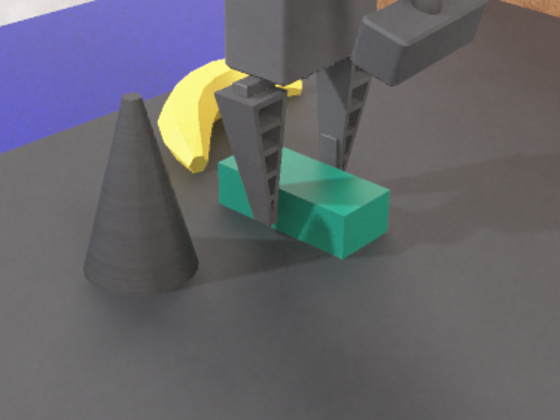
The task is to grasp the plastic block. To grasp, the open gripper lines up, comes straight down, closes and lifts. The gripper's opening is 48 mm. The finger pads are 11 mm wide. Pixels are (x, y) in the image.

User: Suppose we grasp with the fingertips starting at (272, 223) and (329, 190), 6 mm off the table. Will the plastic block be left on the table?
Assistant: No.
